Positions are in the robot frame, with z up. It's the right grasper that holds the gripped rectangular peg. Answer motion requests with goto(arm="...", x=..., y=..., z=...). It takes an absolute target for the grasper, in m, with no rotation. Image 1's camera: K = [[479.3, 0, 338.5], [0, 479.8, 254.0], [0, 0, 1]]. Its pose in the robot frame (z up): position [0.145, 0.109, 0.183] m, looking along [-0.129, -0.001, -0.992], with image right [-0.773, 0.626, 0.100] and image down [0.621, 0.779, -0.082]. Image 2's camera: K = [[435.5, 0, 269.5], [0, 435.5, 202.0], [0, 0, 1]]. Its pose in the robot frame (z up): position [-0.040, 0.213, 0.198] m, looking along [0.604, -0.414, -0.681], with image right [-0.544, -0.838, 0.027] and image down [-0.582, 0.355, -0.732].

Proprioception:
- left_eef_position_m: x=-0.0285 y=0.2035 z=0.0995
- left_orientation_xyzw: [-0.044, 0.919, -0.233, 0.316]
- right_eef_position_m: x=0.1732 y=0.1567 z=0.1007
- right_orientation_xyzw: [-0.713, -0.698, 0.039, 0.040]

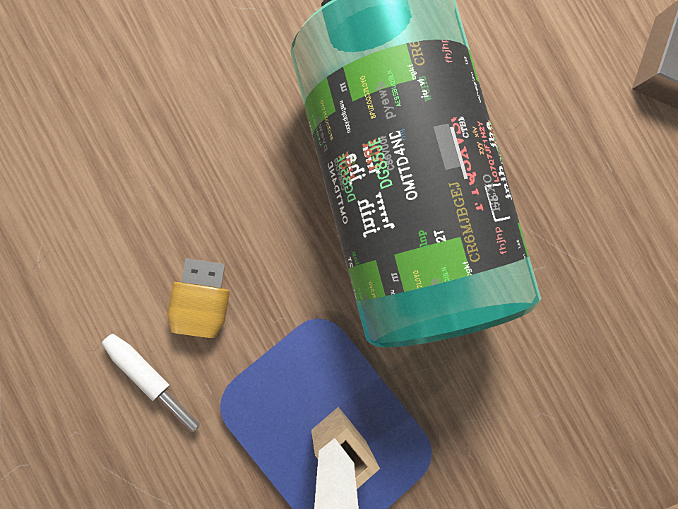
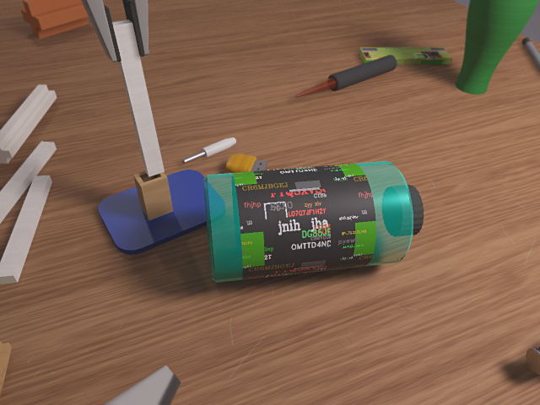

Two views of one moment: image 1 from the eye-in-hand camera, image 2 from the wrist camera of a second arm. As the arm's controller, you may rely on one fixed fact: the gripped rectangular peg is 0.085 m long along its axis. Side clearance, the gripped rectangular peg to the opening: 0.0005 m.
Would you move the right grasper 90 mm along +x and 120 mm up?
goto(arm="right", x=0.2632, y=0.1567, z=0.2207)

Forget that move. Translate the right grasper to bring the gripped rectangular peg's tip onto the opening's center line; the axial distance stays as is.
goto(arm="right", x=0.1716, y=0.1604, z=0.1007)
